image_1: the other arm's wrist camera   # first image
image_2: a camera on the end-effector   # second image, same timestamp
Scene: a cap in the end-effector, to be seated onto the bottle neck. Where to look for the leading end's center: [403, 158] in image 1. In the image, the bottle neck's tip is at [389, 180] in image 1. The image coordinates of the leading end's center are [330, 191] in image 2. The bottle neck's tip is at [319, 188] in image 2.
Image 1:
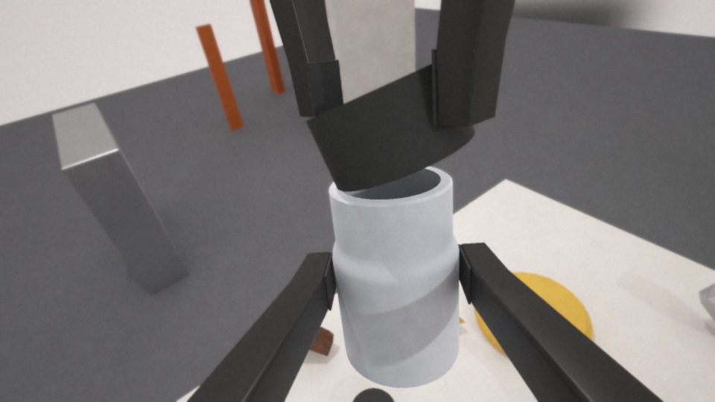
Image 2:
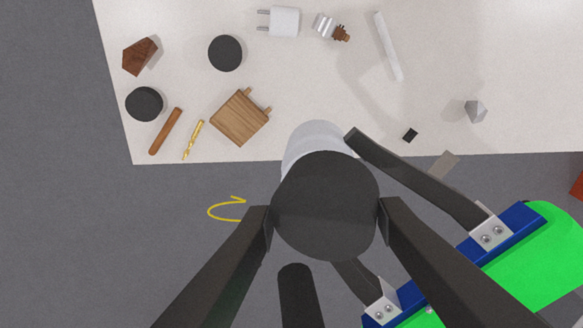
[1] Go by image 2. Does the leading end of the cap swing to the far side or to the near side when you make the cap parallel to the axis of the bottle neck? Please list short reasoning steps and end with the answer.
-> Leading end at [330, 191]
20 mm back along its center line: [320, 219]
If it were straight, that would be at [334, 213]
The difference has a component of 6.7 px to the far side
At about 2.22 px/mm, that's 6.7 / 2.22 = 3.0 mm
Its tail end leans asin(3.0 / 20) = 9° that way, so its leading end points to the near side
So: Far side
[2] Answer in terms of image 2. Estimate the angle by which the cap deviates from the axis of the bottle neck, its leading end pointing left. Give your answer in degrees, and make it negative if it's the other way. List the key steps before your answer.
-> Leading end at [330, 191]
20 mm back along its center line: [320, 219]
If it were straight, that would be at [334, 213]
The difference has a component of 14.3 px left
At about 2.53 px/mm, that's 14.3 / 2.53 = 5.7 mm
Its tail end leans asin(5.7 / 20) = 17° that way, so its leading end points right
So: -17
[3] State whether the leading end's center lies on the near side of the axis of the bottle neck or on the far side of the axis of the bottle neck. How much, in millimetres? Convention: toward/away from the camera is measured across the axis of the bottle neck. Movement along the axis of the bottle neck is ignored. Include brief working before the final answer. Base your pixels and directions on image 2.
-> Image 2: leading end at [330, 191], bottle neck at [319, 188]
Image 1: leading end at [403, 158], bottle neck at [389, 180]
Let g be the gap along the axis, d the offset away from image 2's camera, and s the offset to the right in image 2
s ≈ 5.1 mm
In image 2 it looks 1.9 mm out along the axis: 0.41 g + 0.91 d - 0.04 s = 1.9
In image 1 it looks 6.2 mm out along the axis: 0.95 g - 0.24 d - 0.21 s = 6.2
Solving: g = 7.4 mm, d = -1.0 mm
So: 1.0 mm to the near side
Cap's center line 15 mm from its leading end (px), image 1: [383, 111]
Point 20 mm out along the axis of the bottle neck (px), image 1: [384, 115]
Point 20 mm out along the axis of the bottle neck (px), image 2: [320, 207]
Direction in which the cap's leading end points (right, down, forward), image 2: [0.32, -0.49, 0.81]
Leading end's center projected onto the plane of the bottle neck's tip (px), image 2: [330, 185]
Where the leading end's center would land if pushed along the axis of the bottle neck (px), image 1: [404, 182]
